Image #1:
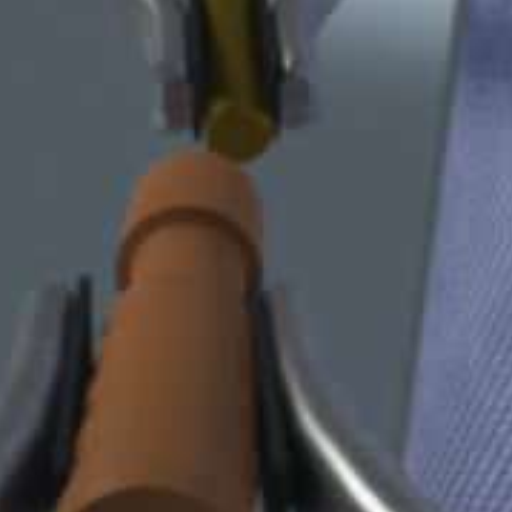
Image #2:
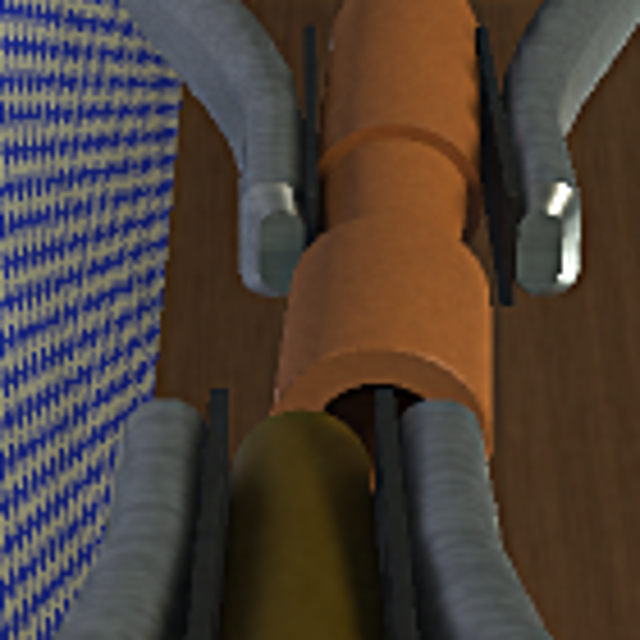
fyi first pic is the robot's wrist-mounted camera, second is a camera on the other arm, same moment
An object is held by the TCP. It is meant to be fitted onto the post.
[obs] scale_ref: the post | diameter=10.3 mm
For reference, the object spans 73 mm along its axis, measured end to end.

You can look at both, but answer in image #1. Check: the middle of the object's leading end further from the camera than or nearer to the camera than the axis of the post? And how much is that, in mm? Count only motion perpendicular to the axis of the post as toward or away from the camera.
2 mm further
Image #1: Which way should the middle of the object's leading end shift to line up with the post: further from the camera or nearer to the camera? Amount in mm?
2 mm nearer
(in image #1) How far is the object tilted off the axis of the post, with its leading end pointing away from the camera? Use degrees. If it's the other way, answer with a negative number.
17
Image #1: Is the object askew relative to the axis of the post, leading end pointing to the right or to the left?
Right
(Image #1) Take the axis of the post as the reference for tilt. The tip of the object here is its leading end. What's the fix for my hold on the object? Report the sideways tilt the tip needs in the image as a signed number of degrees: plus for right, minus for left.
-3°
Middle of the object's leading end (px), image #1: (196, 212)
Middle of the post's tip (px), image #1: (238, 138)
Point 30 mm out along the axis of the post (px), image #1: (251, 284)
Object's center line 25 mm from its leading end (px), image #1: (185, 296)
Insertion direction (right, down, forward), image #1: [-0.01, -0.50, 0.87]
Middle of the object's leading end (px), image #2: (380, 437)
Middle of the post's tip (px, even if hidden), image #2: (301, 473)
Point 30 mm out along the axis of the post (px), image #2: (301, 340)
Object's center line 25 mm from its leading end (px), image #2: (391, 264)
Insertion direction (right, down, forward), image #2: [0.00, 0.14, -0.99]
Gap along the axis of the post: 13 mm
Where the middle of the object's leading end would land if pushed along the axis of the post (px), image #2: (387, 505)
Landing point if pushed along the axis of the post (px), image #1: (194, 152)
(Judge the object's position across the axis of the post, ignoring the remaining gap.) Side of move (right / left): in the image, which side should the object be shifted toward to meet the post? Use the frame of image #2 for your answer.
Left
